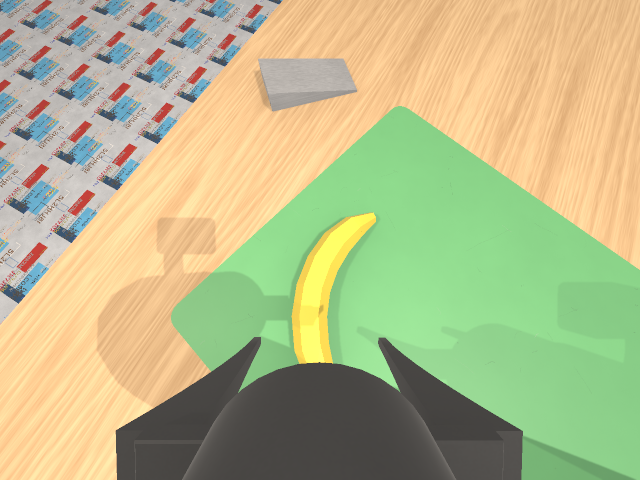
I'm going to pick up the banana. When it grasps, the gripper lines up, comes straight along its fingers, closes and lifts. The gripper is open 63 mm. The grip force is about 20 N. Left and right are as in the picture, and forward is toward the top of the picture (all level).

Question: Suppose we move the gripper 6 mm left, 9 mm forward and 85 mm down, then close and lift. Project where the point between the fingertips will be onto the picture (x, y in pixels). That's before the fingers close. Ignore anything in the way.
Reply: (312, 323)

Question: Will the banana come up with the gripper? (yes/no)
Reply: yes

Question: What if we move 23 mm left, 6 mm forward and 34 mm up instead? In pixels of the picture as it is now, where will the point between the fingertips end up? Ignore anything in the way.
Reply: (263, 328)

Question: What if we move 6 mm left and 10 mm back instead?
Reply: (308, 360)

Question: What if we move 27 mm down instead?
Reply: (319, 338)

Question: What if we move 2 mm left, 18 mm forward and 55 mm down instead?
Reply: (316, 311)
